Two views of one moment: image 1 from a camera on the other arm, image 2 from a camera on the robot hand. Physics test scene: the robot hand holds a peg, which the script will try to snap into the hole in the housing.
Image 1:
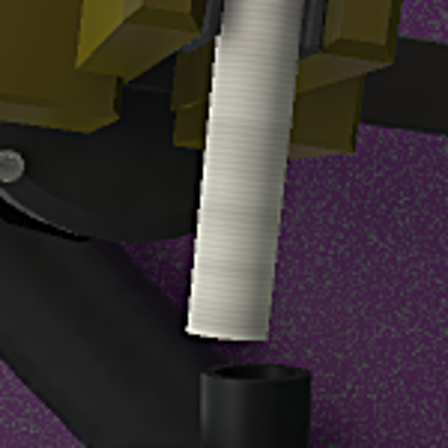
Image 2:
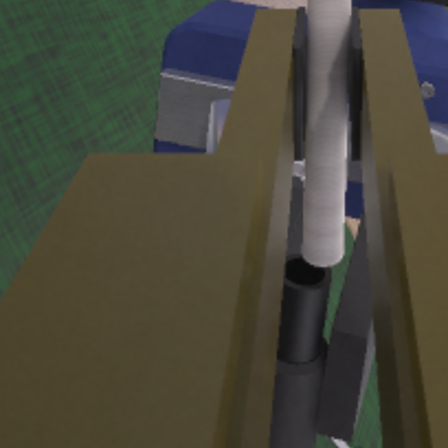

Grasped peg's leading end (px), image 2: [322, 253]

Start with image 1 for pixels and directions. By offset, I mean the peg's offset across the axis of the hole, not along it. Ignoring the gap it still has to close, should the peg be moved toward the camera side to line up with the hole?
No
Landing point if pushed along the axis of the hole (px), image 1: [226, 373]
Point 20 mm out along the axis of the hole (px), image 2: [317, 169]
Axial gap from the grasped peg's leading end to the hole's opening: 0.004 m
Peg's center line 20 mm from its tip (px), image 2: [325, 150]
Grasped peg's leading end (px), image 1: [227, 335]
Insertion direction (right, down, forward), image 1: [-0.01, 0.98, 0.21]
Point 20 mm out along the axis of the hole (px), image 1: [259, 152]
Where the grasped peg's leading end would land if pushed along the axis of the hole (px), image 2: [320, 270]

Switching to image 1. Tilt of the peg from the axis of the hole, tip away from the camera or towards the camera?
Towards

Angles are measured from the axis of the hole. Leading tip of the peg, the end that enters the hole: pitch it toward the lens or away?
Away
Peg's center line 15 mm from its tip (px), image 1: [244, 169]
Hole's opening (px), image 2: [303, 271]
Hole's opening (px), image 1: [257, 372]
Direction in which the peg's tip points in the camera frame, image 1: [-0.11, 0.98, 0.17]

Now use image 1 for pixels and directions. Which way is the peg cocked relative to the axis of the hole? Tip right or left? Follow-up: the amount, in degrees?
6° left

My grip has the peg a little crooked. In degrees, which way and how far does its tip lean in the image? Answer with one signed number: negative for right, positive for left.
6°

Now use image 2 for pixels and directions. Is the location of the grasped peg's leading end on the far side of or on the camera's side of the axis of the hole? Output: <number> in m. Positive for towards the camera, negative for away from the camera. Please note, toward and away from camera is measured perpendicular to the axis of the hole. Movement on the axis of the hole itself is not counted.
-0.001

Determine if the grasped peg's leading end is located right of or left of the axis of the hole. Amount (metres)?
0.003 m right
